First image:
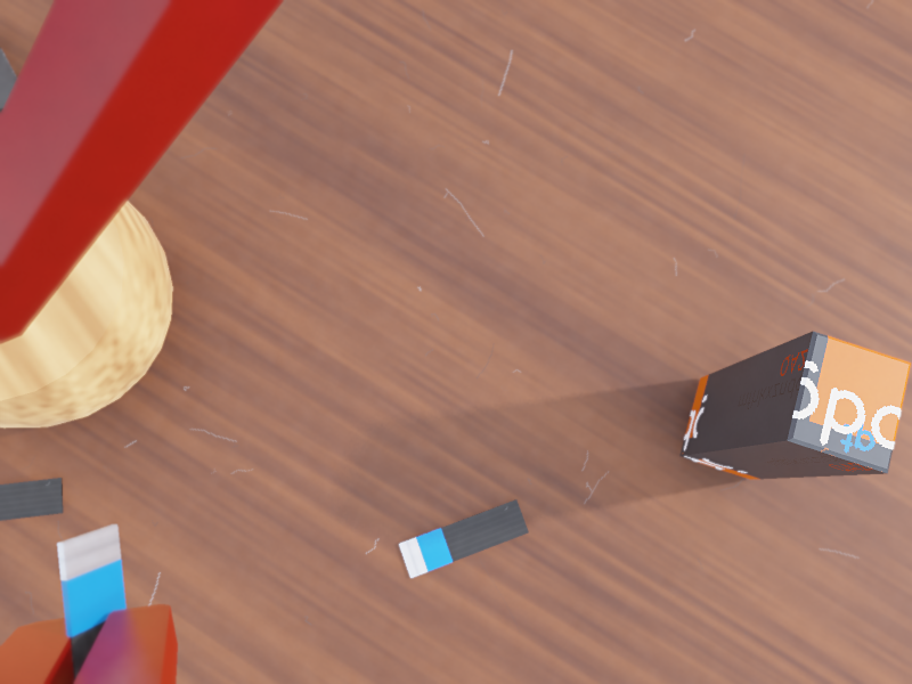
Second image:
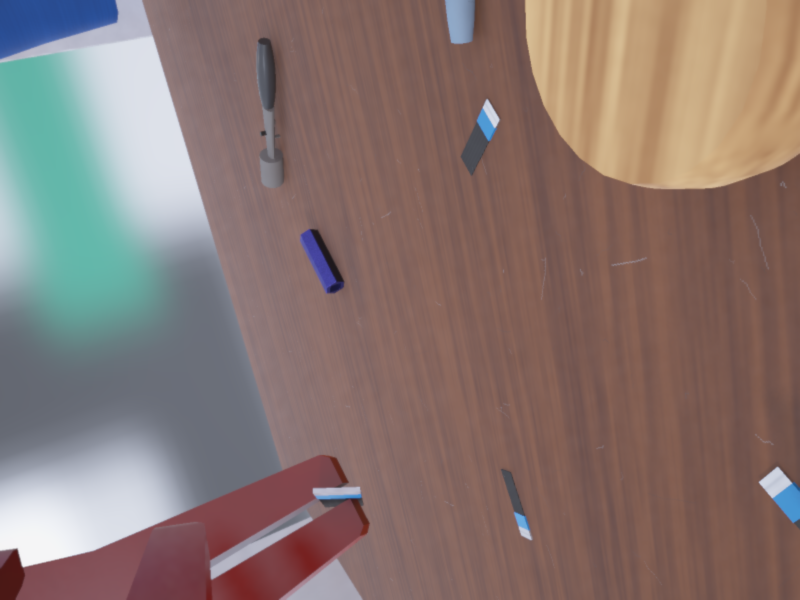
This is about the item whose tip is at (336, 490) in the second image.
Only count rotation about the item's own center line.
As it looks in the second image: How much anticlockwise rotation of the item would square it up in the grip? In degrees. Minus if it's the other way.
27
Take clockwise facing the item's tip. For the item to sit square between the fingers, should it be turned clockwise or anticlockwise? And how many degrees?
anticlockwise, 27°
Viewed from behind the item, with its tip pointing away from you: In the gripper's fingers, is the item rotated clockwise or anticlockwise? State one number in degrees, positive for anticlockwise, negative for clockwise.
27
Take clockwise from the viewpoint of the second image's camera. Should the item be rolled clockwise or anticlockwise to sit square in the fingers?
anticlockwise
